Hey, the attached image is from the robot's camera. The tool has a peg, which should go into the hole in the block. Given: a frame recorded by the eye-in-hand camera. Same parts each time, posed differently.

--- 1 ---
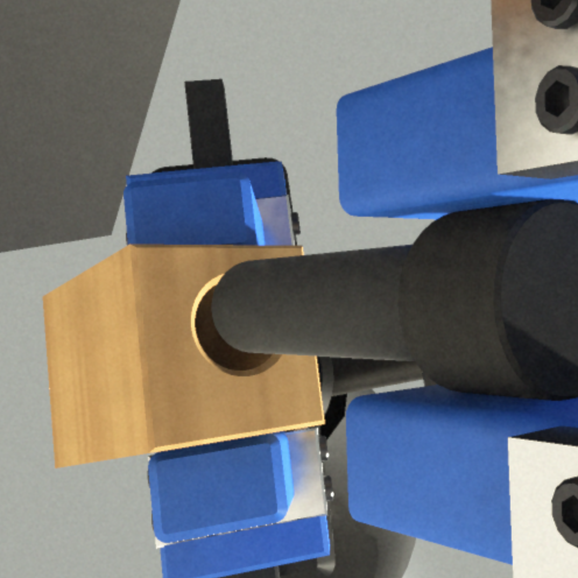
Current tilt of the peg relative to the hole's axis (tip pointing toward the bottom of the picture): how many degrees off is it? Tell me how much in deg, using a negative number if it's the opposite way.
-9
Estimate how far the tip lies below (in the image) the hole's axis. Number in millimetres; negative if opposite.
-1.8
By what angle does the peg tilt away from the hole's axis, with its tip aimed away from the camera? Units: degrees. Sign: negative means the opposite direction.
3
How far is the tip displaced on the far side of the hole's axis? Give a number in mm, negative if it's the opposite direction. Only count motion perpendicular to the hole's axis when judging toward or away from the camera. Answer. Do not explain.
0.9
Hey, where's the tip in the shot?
x=255, y=306
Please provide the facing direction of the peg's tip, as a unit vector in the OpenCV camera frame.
[-0.71, 0.06, 0.70]

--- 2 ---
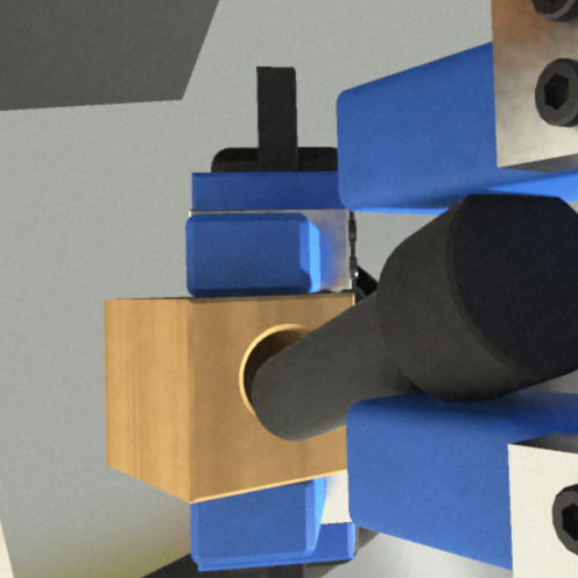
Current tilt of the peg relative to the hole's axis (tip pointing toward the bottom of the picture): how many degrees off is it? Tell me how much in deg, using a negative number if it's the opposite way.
14
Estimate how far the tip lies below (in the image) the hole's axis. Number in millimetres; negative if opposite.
2.8
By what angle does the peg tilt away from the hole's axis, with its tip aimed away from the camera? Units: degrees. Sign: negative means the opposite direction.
9
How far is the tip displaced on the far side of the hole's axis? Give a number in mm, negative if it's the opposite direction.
-0.2
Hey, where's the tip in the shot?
x=296, y=395
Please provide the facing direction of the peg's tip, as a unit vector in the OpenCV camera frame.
[-0.57, 0.32, 0.76]

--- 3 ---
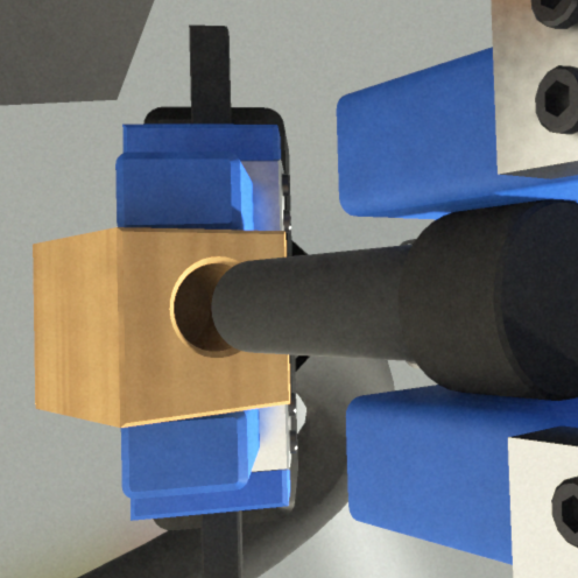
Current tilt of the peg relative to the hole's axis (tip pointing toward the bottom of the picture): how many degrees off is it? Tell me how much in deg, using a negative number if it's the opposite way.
0
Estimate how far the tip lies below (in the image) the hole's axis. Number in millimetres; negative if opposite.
0.0
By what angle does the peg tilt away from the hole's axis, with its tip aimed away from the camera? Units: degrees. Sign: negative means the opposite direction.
0
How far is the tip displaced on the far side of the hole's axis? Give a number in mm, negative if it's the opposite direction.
0.0
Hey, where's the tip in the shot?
x=255, y=306
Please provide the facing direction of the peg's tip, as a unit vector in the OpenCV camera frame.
[-0.71, 0.06, 0.70]

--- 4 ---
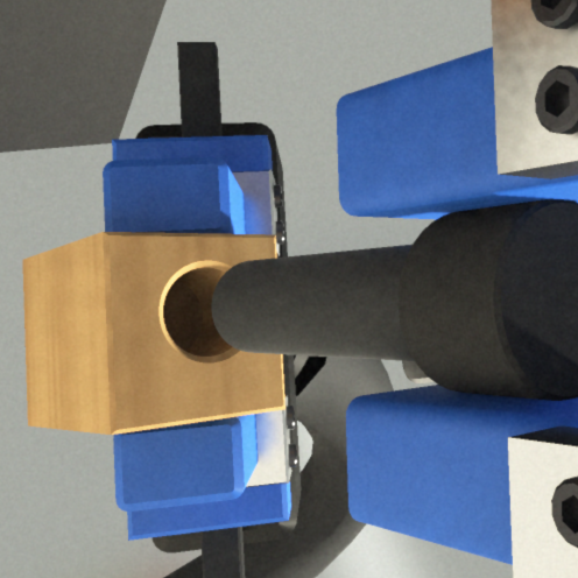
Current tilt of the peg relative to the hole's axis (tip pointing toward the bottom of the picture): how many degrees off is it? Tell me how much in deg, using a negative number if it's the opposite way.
-3
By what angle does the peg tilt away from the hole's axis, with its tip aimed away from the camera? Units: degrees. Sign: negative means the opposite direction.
0
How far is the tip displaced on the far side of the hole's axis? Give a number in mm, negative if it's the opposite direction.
1.9
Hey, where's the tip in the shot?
x=255, y=306
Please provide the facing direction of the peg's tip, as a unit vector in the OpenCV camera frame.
[-0.71, 0.06, 0.70]

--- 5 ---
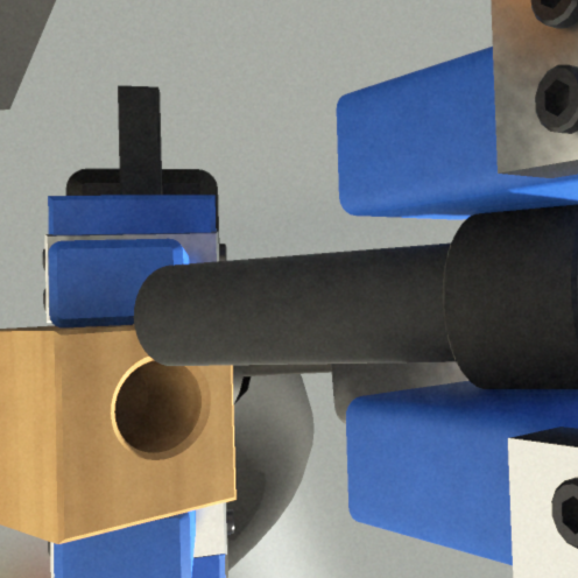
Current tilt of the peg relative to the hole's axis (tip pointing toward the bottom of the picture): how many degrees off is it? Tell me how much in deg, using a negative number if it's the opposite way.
2
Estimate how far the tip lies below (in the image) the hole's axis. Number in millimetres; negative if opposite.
-13.3
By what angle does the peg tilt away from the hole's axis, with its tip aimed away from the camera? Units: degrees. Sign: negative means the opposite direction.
-14
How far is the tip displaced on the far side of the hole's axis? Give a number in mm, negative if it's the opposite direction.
-8.0
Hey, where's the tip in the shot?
x=174, y=315
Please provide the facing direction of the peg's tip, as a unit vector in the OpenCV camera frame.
[-0.91, 0.07, 0.41]

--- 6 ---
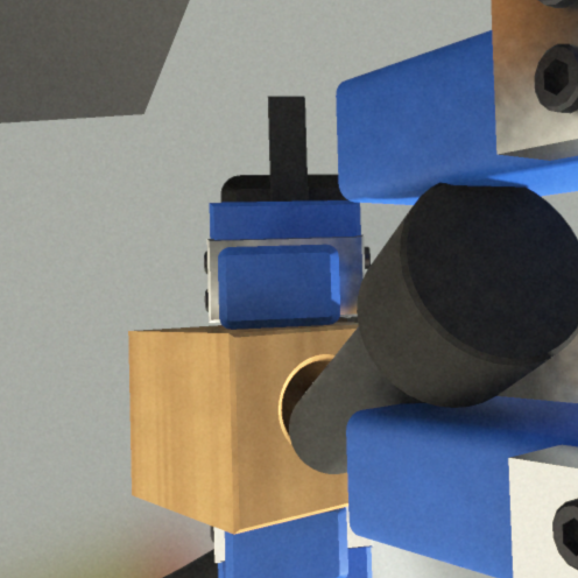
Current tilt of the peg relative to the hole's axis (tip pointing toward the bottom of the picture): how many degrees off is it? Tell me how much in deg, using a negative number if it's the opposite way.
17
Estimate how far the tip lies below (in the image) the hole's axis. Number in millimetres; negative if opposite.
3.4
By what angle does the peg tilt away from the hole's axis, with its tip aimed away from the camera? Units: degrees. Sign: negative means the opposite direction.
21
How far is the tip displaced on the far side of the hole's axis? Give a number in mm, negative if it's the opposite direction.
-0.8
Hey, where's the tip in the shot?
x=334, y=428
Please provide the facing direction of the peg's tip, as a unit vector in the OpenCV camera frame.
[-0.42, 0.42, 0.80]

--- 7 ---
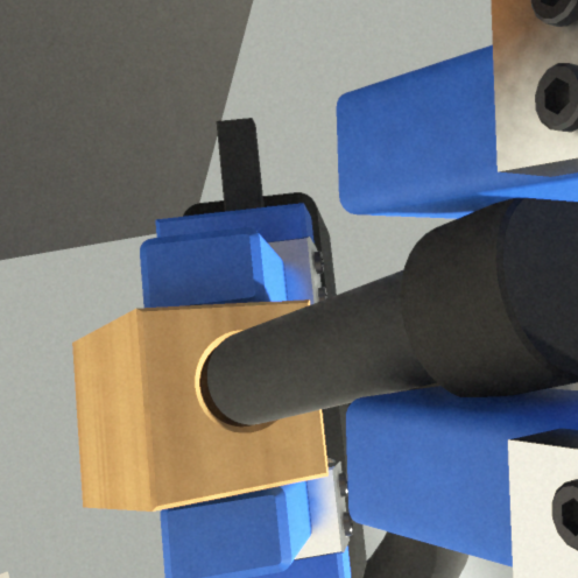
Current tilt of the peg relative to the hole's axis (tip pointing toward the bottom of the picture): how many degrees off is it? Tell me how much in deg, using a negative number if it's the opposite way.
2
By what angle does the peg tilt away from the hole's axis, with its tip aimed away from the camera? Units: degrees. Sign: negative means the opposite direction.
-8
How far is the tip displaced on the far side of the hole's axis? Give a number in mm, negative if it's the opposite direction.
-2.7
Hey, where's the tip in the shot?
x=251, y=377
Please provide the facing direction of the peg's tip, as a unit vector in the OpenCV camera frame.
[-0.71, 0.25, 0.65]
